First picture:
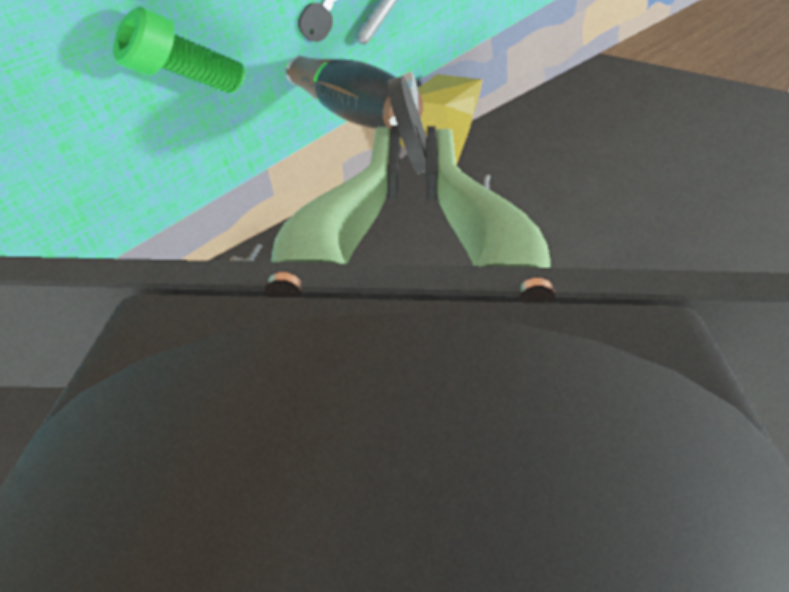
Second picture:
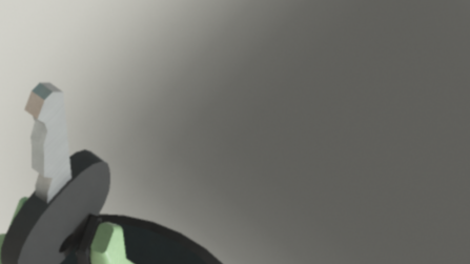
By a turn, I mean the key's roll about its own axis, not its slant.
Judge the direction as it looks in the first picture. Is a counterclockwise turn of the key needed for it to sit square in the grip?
No
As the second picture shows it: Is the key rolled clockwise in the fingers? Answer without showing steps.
Yes
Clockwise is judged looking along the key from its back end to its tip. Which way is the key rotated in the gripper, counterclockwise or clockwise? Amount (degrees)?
Counterclockwise, 20°
